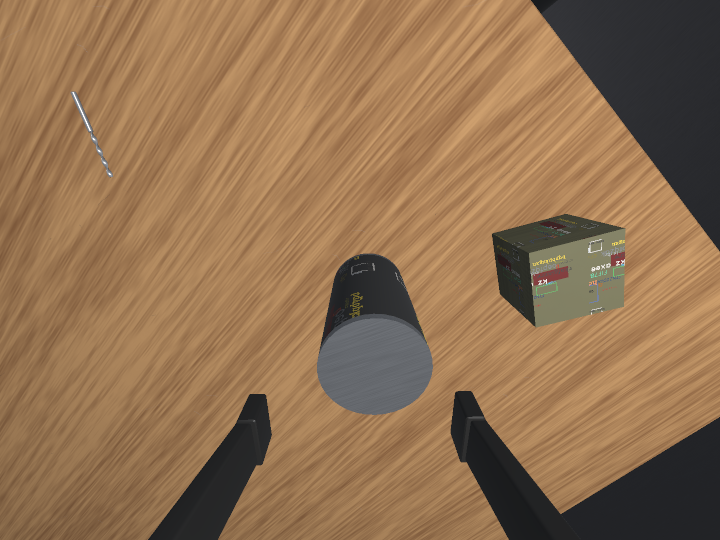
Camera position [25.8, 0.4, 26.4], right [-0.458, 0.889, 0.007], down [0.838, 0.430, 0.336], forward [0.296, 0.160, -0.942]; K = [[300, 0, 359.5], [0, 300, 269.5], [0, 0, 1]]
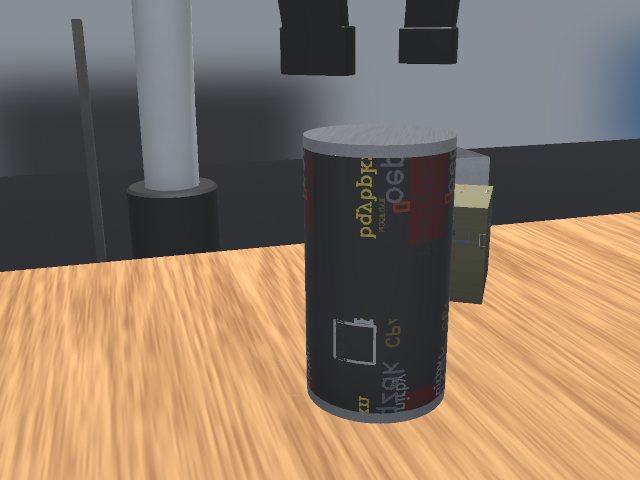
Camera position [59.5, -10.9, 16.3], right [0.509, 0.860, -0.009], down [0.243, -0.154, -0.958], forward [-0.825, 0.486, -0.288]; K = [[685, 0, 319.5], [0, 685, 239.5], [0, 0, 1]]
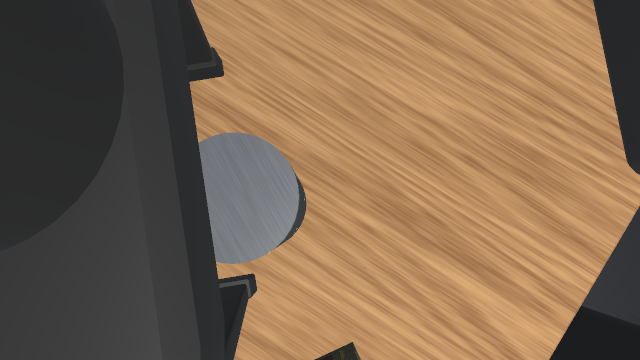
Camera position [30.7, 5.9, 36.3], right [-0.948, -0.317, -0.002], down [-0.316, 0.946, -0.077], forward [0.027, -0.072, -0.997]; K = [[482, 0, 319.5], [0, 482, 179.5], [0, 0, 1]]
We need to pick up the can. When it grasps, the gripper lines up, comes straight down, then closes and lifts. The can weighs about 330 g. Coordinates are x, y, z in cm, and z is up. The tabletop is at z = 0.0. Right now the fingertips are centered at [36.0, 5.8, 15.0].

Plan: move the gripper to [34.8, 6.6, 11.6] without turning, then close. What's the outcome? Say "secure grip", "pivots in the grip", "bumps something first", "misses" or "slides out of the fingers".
secure grip

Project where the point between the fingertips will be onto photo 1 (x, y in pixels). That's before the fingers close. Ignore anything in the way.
[380, 359]

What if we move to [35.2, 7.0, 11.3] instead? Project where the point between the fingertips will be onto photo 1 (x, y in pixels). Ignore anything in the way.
[382, 363]

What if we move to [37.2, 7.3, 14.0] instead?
[375, 424]

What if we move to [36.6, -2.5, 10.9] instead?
[227, 314]

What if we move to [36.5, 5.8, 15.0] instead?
[356, 420]

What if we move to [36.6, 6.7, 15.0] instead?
[370, 428]

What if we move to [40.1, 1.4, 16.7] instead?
[232, 472]

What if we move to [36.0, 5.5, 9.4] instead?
[355, 345]

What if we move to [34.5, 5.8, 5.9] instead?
[368, 305]
